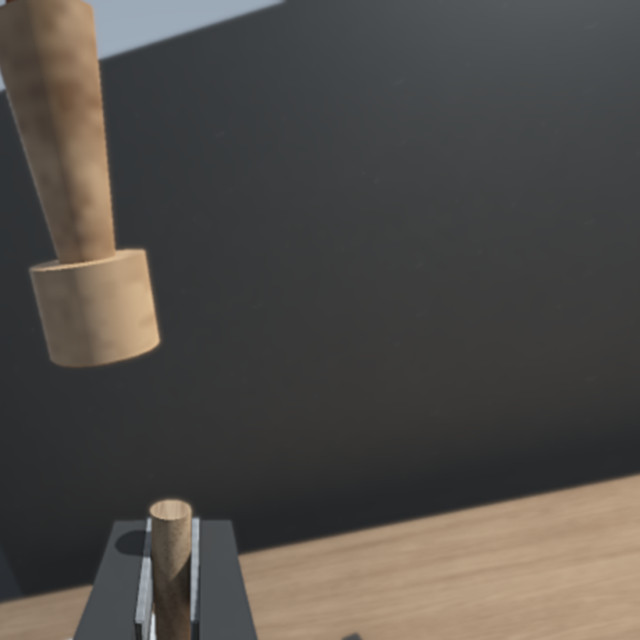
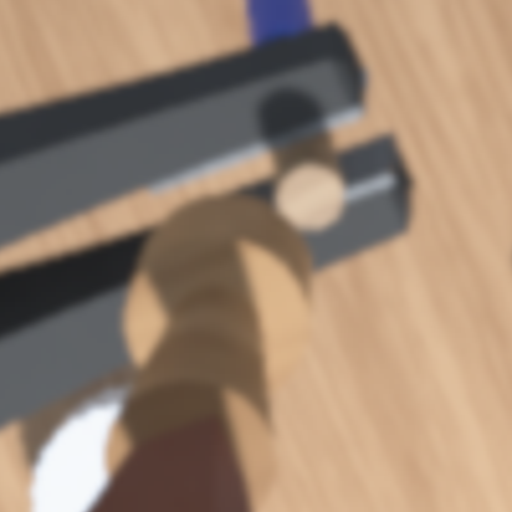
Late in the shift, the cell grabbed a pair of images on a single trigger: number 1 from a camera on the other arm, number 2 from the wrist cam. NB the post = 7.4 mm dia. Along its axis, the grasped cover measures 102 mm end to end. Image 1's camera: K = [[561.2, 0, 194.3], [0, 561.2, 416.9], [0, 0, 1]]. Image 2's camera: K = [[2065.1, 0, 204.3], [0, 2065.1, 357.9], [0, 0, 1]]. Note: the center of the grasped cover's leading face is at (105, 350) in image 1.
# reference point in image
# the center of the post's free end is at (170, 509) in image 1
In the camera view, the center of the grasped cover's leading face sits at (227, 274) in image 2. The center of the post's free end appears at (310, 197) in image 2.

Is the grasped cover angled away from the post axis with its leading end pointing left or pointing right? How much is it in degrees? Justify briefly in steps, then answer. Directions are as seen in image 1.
Leading end at (105, 350)
30 mm back along its center line: (62, 130)
If it were straight, that would be at (92, 129)
The difference has a component of 30.1 px left
At about 7.67 px/mm, that's 30.1 / 7.67 = 3.9 mm
Its rear end leans asin(3.9 / 30) = 7° that way, so its leading end points right
=> right, 7°

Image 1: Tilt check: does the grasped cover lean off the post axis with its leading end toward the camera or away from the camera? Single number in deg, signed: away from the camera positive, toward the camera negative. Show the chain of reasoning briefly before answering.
If it were straight, the grasped cover would be seen about 78° from end-on
It's seen about 76° from end-on
Its rear end leans 78 - 76 = 2° toward the camera, so its leading end points away from the camera
=> +2

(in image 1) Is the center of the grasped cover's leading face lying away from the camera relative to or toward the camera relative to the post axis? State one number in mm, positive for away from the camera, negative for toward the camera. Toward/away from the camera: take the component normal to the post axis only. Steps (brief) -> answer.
Image 1: leading end at (105, 350), post at (170, 509)
Image 2: leading end at (227, 274), post at (310, 197)
Let g be the gap along the axis, d the offset away from image 1's camera, and s the offset to the right in image 1
s ≈ -9.6 mm
In image 1 it looks 24.0 mm out along the axis: 0.88 g + 0.48 d + 0.03 s = 24.0
In image 2 it looks -9.1 mm across the axis (right is positive): 0.94 d + 0.35 s = -9.1
Solving: g = 30.9 mm, d = -6.1 mm
=> -6.1

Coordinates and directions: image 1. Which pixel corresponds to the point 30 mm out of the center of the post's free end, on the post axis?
(167, 346)

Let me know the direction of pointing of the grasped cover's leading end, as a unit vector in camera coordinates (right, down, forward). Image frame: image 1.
[0.13, 0.92, 0.38]

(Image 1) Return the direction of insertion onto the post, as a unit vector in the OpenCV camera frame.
[0.01, 0.94, 0.33]

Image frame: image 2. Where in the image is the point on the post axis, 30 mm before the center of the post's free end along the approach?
(331, 317)

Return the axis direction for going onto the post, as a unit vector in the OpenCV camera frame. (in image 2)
[-0.02, -0.46, 0.89]

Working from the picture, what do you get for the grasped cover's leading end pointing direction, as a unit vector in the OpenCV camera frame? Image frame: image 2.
[0.08, -0.37, 0.93]

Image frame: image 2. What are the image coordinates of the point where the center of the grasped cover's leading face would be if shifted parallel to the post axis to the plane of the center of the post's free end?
(218, 154)

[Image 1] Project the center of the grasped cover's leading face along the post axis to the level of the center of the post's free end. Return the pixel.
(116, 530)

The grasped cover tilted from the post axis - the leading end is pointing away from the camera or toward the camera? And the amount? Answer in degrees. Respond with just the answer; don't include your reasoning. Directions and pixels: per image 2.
away, 6°

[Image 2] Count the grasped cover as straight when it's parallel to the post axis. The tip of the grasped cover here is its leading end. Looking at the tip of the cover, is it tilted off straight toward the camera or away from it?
Away
